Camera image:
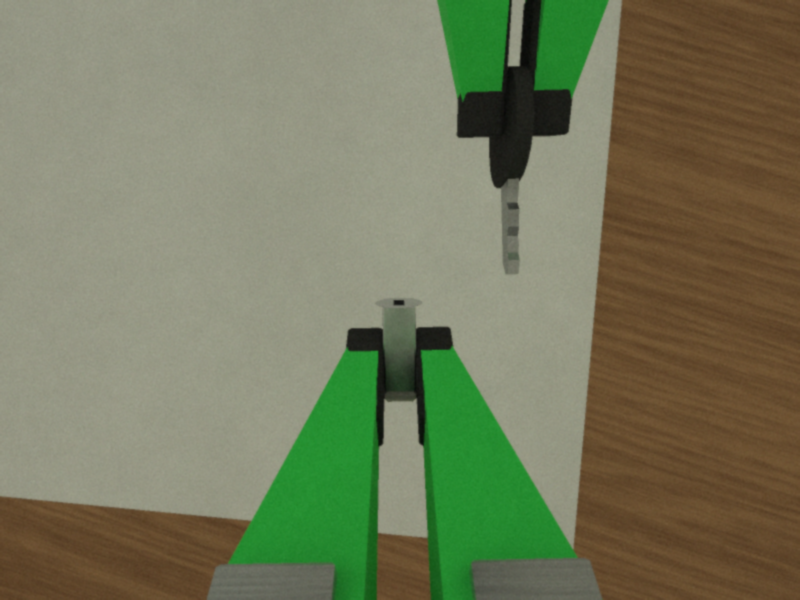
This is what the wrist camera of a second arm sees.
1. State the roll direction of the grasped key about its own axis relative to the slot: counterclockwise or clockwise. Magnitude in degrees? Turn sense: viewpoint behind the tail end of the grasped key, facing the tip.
0°
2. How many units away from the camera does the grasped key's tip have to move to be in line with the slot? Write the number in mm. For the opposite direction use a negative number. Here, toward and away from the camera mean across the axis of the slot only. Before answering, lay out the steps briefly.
Tip at [512, 273], slot at [398, 302]
Gap along the axis ≈ 9.1 mm
Pushed straight in, it lands at [510, 311]
Its miss has a component of 6.9 px closer to the camera
Scale that way ≈ 0.85 px/mm
Offset = 6.9 / 0.85 = 8.1 mm
Answer: 8.1
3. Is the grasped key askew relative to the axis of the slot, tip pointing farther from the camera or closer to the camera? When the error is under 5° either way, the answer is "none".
Closer
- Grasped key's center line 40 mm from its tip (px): [508, 109]
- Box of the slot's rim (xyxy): [393, 300, 404, 305]
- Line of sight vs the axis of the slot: 78°
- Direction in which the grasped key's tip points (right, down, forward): [0.01, 1.00, -0.05]
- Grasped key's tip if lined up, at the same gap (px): [398, 269]
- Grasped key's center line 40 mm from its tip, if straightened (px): [519, 92]
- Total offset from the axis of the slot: 29.5 mm
